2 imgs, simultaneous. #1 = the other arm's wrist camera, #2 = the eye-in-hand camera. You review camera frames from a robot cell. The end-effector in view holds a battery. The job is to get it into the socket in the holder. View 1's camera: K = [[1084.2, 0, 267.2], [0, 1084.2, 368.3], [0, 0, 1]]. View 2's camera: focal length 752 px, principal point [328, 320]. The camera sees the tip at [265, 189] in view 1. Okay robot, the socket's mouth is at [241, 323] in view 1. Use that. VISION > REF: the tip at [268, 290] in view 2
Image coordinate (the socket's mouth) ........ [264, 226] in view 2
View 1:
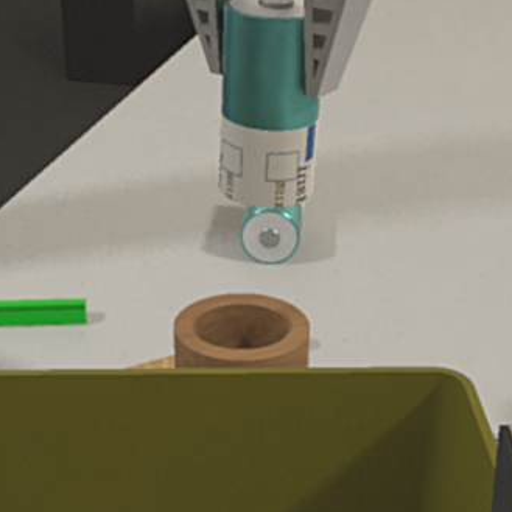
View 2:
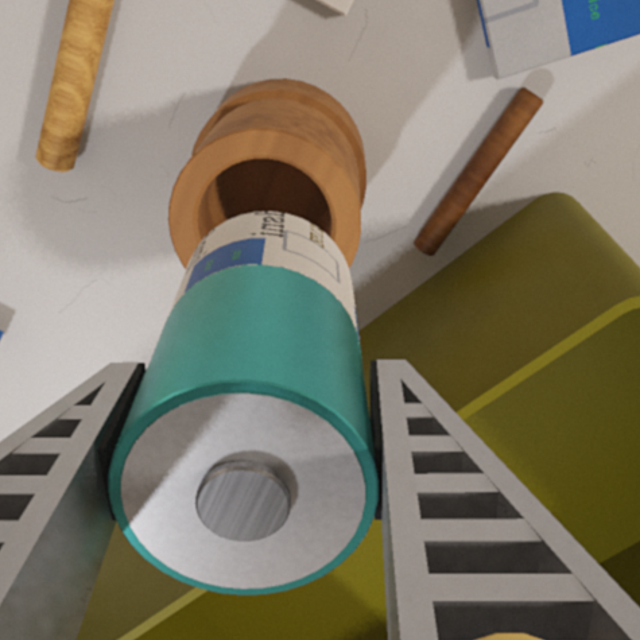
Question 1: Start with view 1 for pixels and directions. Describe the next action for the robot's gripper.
Tilt the battery's rear end 2 deg left, pivoting on its tip. Shift the battery 6.4 mm left. Then guide it straight in.
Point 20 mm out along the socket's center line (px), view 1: [242, 263]
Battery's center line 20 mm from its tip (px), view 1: [269, 119]
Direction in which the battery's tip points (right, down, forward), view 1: [-0.05, 0.84, 0.54]
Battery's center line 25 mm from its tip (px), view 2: [259, 369]
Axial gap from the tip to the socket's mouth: 42.7 mm
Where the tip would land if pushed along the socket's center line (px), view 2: [287, 207]
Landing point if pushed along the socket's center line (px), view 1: [263, 324]
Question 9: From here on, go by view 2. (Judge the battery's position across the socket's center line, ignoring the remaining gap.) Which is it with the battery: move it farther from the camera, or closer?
Move it farther from the camera, 5.2 mm.
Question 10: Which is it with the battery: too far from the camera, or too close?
Too close to the camera, 5.2 mm.
